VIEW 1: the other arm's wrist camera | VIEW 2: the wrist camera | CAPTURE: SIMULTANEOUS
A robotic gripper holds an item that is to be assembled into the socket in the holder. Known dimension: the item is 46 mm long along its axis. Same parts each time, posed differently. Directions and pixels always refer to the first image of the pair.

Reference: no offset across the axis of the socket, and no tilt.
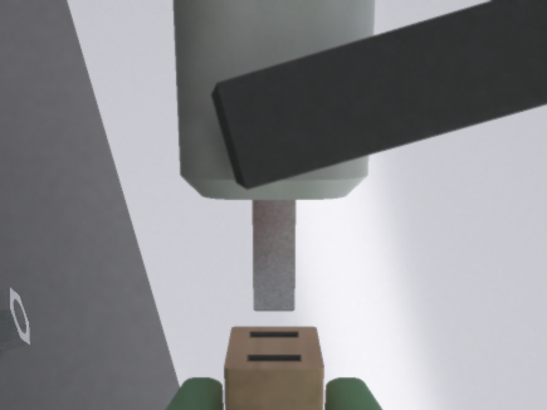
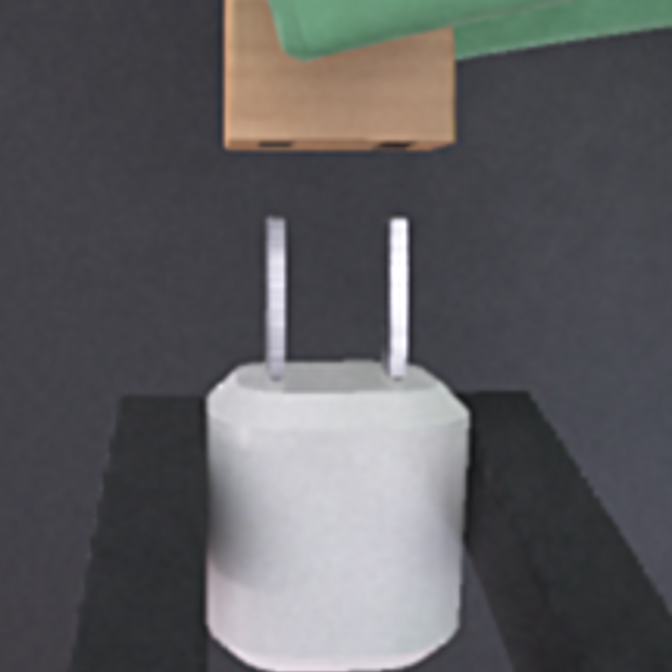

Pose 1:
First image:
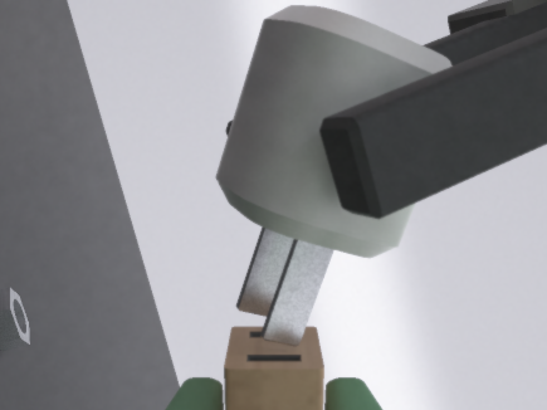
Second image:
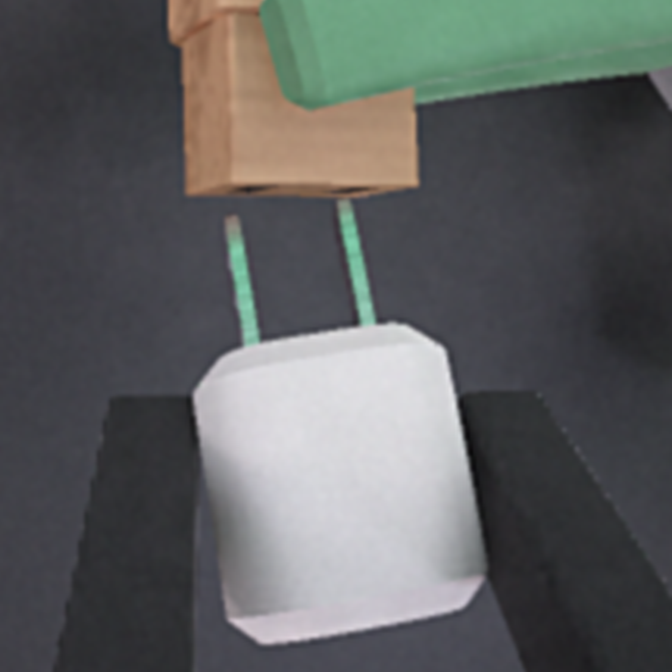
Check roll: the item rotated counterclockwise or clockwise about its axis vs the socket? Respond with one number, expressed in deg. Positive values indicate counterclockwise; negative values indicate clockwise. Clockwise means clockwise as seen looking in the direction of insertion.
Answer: +21.4
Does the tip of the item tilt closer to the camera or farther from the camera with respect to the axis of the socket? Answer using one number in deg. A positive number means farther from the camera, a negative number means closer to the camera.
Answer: +0.5
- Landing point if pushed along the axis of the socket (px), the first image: [265, 343]

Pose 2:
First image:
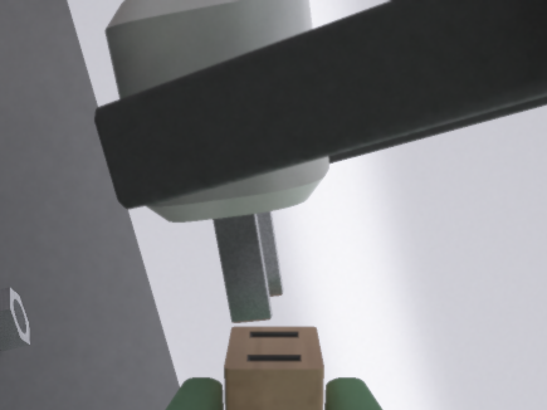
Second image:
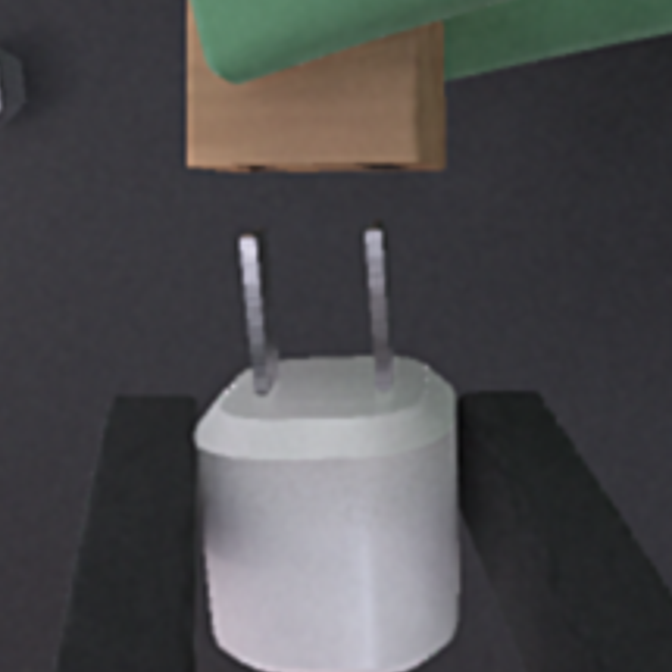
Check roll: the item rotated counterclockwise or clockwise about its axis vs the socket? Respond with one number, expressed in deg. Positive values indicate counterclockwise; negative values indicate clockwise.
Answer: -8.7
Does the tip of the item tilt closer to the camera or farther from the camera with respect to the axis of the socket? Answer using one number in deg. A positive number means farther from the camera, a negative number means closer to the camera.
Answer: +2.2
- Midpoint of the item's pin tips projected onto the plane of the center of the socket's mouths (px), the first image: [259, 343]

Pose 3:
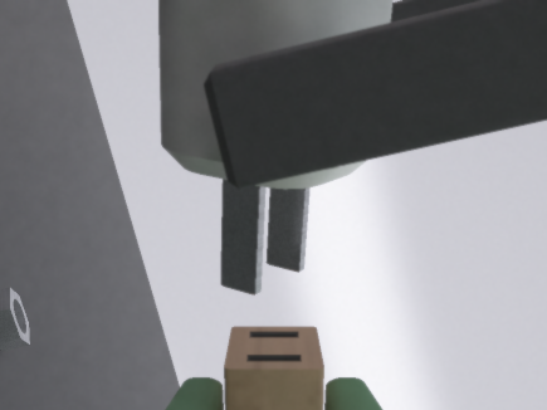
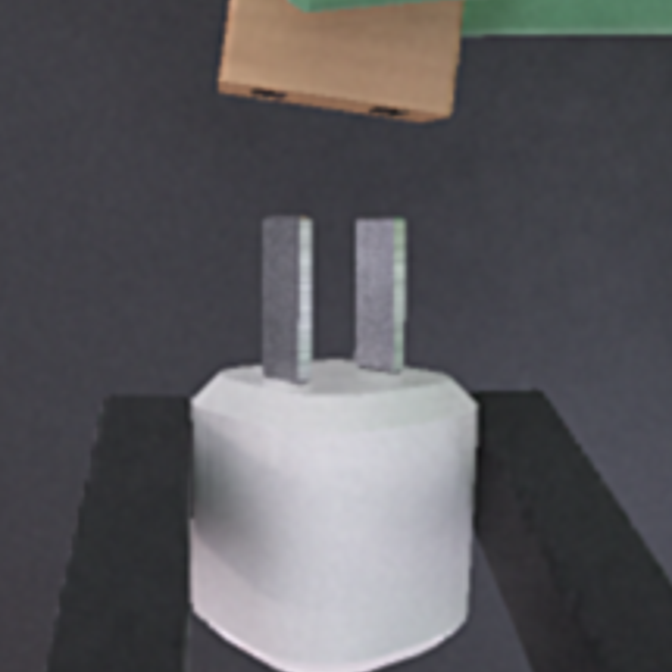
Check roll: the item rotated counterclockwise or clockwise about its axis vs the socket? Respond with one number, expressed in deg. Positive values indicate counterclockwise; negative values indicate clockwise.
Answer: -31.9
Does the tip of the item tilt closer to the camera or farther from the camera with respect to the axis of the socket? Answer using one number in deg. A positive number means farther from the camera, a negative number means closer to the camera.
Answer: +7.9
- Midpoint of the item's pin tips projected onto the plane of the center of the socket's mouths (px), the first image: [264, 350]
